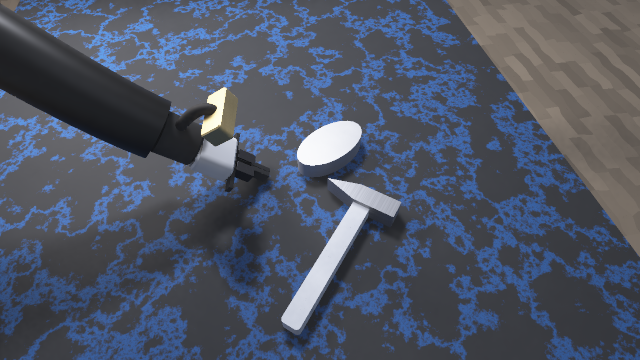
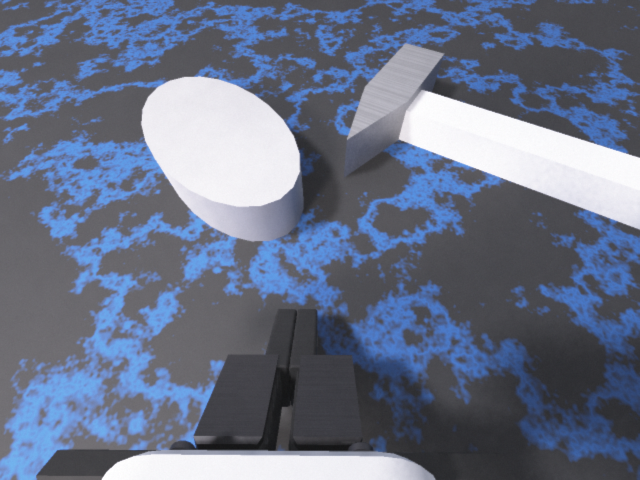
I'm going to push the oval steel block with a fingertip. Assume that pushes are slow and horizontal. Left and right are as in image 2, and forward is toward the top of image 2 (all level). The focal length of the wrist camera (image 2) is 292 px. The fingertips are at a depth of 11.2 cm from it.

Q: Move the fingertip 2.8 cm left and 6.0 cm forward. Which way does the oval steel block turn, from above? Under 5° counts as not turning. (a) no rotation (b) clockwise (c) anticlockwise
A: a

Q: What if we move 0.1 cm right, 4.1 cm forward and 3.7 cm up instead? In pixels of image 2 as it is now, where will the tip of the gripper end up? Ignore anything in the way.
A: [296, 178]

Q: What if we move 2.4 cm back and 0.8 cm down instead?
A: [296, 398]

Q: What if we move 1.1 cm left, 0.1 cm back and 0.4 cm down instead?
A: [269, 330]

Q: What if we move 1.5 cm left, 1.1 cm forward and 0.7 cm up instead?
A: [259, 293]
